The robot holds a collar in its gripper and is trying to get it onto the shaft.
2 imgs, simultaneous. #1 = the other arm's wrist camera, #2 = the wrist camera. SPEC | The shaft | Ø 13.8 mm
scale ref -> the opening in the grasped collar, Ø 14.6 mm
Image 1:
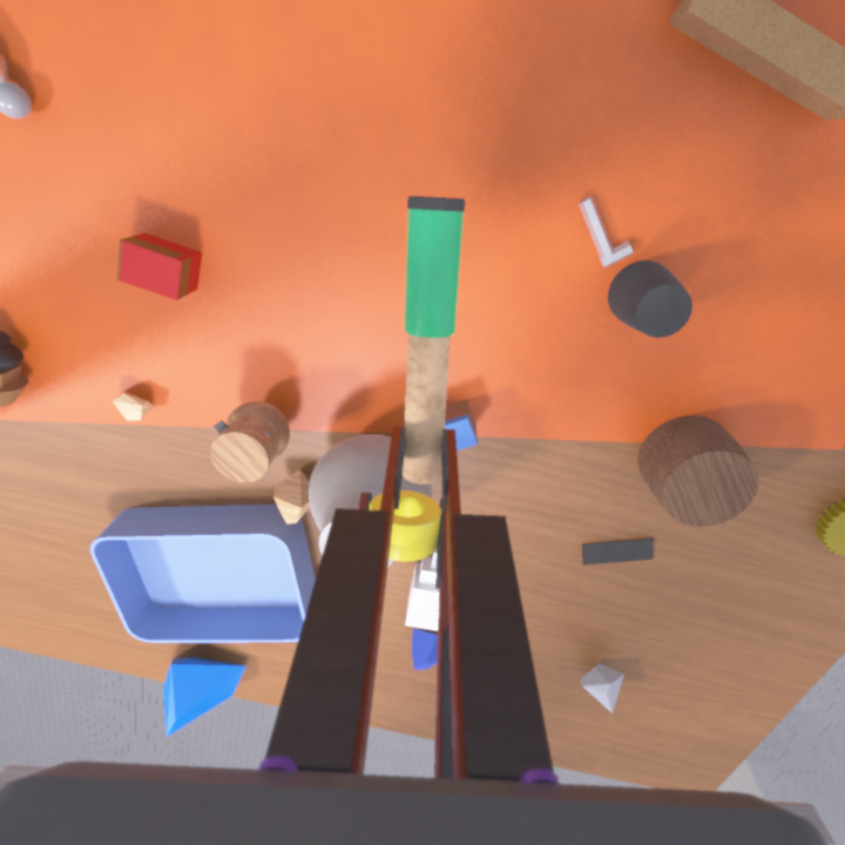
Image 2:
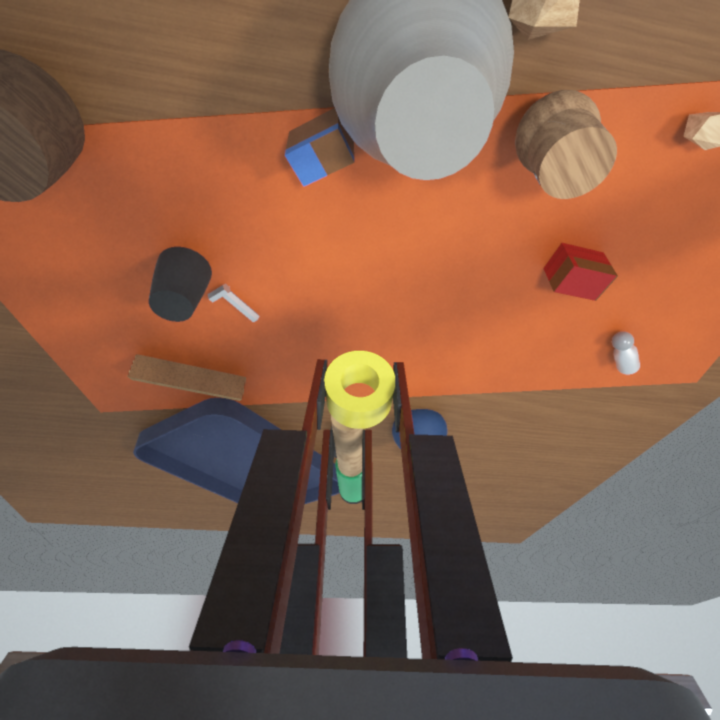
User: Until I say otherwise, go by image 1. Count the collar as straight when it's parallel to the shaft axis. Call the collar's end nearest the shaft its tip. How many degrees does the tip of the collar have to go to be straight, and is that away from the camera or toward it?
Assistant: 3°, toward the camera
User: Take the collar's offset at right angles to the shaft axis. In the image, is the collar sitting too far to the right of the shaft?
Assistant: No
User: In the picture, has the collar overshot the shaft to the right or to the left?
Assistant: It has overshot to the left.
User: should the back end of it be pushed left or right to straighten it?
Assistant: right
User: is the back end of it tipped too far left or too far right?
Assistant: left
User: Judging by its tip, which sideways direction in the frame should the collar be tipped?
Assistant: Left
